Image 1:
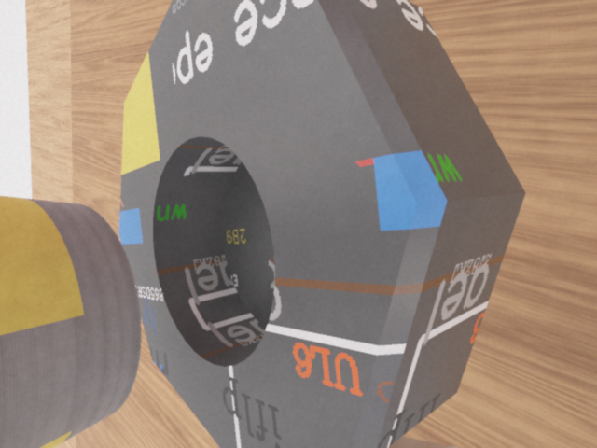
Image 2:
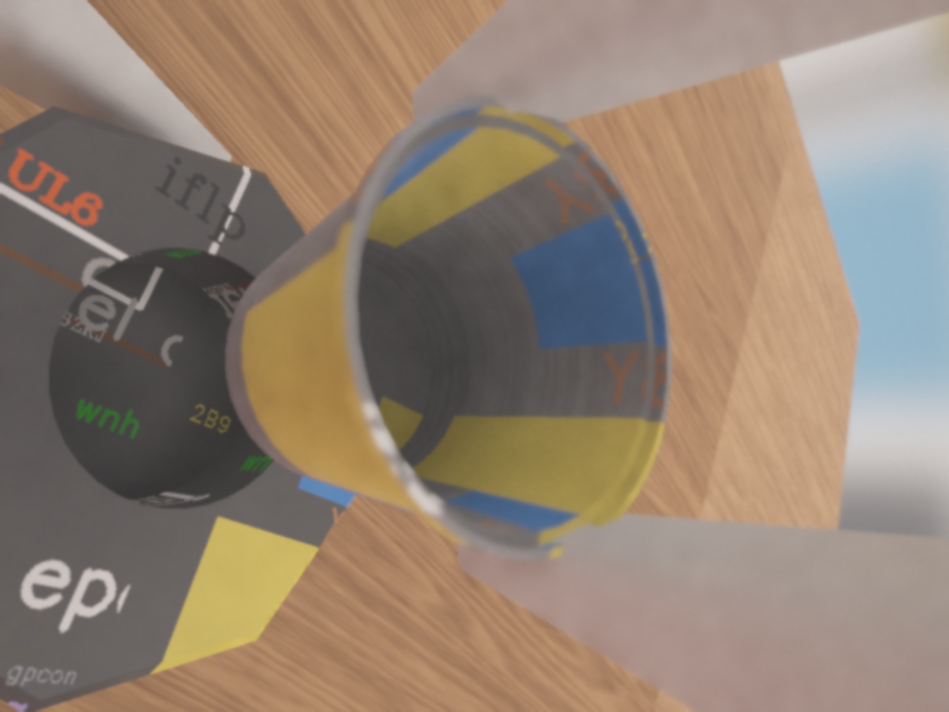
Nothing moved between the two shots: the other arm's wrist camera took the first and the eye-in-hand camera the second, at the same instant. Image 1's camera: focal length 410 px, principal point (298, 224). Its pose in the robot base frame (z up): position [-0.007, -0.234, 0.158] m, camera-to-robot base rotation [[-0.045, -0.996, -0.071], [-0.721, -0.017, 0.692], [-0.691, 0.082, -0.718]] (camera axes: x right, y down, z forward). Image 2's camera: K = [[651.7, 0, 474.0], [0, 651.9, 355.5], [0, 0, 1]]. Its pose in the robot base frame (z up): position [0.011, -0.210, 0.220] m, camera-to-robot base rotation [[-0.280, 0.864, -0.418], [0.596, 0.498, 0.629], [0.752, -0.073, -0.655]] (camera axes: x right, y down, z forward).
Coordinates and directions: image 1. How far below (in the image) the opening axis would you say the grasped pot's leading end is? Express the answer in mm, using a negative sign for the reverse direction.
+6.2
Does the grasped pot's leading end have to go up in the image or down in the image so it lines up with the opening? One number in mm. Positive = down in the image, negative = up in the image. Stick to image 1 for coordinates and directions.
-6.2
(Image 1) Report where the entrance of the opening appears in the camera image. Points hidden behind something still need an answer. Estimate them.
(201, 252)
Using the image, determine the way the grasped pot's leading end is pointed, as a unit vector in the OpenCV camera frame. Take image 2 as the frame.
[-0.66, 0.10, 0.75]
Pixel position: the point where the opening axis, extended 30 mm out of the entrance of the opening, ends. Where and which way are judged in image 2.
(312, 369)
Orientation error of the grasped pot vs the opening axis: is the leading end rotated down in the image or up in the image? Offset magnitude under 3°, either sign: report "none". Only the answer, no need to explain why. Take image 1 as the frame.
none
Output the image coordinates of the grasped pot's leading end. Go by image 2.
(341, 363)
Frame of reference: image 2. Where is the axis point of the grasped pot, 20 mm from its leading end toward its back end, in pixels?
(413, 349)
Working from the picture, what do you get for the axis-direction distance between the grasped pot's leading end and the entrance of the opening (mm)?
17.7
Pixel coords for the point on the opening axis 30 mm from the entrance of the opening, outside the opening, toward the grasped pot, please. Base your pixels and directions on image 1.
(1, 282)
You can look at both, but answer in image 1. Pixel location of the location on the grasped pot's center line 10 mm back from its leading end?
(15, 323)
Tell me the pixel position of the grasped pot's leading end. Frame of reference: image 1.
(80, 309)
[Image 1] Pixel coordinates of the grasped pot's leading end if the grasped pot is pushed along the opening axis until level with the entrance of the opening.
(173, 289)
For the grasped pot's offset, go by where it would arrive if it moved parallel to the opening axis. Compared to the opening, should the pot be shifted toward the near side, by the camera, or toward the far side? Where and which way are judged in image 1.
Toward the near side, 14.0 mm.
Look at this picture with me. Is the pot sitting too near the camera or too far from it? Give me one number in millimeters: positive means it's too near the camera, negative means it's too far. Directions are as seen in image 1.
-14.0 mm
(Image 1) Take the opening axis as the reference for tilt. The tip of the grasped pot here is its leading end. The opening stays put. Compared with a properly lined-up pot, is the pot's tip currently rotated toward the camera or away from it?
The tip is rotated 11° away from the camera.
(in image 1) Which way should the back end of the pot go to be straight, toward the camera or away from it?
Away from the camera, by 11°.
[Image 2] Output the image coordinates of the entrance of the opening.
(194, 376)
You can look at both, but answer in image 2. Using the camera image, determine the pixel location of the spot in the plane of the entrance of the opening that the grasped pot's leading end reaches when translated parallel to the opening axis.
(276, 367)
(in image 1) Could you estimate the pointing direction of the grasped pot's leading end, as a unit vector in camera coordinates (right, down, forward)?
[0.59, -0.05, 0.80]
